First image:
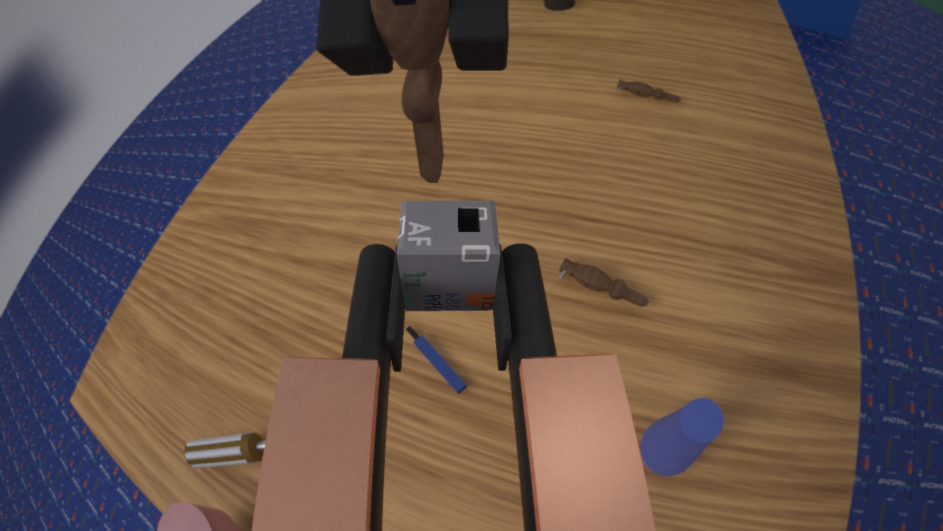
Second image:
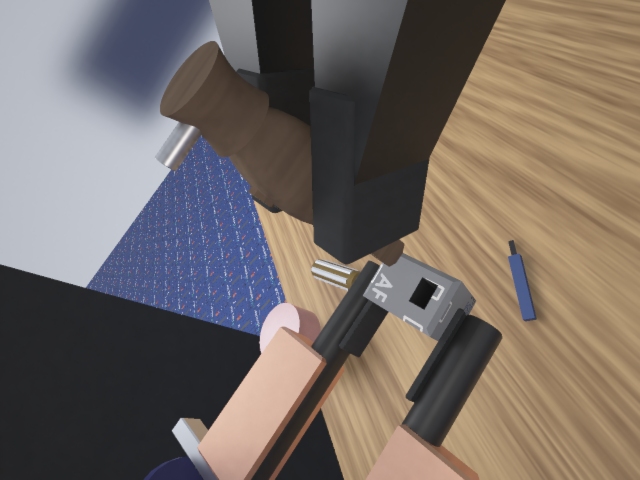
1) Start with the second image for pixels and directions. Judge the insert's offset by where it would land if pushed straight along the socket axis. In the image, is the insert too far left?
Yes
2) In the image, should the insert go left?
No
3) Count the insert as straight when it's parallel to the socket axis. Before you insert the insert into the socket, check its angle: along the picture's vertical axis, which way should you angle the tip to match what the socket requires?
Up
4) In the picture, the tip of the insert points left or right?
right
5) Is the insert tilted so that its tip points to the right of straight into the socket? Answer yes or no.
yes
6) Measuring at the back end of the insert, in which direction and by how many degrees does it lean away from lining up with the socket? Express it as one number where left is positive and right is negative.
+3.4°
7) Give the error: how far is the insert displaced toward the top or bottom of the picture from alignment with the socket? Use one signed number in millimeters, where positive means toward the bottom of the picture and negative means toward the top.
-8.2 mm
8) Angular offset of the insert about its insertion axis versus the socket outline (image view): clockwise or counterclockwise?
clockwise
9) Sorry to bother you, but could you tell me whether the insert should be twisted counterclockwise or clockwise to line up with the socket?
Counterclockwise
